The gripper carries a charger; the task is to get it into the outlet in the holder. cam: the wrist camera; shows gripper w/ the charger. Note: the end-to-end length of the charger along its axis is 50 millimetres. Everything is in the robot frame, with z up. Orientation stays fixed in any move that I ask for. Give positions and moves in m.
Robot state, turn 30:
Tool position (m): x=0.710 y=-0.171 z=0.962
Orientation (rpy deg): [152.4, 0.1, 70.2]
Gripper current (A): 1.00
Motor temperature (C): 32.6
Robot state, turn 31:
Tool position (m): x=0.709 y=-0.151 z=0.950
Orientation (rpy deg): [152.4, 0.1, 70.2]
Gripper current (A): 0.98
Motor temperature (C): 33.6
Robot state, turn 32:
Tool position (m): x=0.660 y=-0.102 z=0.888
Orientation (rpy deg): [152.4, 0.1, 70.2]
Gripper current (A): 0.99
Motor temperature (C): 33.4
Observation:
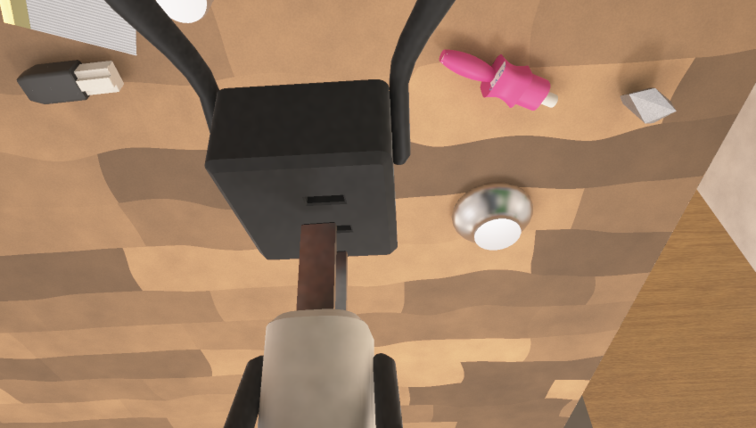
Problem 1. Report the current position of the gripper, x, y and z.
x=0.660 y=-0.102 z=0.888

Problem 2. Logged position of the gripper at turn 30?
x=0.710 y=-0.171 z=0.962
